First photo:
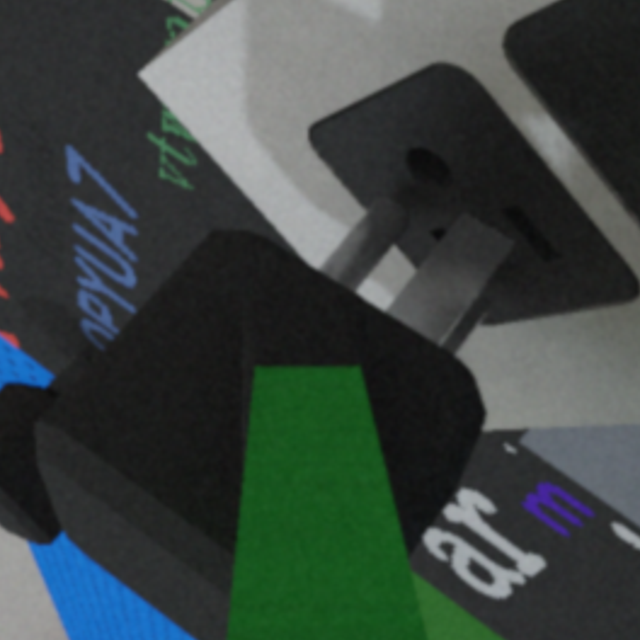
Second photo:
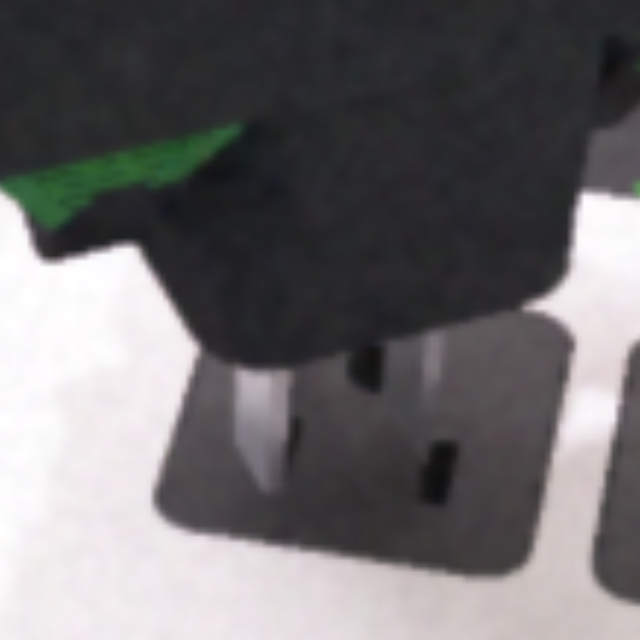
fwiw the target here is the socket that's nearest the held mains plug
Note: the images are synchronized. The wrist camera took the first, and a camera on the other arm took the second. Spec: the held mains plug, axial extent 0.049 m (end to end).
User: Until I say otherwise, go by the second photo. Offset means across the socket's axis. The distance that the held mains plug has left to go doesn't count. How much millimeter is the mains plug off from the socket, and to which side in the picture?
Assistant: 5 mm to the left

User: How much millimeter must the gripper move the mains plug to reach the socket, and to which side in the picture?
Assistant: 5 mm to the right

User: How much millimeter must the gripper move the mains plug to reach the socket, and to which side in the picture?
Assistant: 5 mm to the right

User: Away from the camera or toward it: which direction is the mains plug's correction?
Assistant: Away from the camera.

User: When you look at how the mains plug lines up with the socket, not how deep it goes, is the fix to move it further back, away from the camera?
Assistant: Yes

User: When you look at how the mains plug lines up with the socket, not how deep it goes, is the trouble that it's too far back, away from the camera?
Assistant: No

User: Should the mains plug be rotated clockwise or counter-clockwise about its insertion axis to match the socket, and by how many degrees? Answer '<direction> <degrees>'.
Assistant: clockwise 34

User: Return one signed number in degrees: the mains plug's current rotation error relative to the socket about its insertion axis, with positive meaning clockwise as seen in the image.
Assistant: -34

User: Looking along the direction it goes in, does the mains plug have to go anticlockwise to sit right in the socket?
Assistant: No
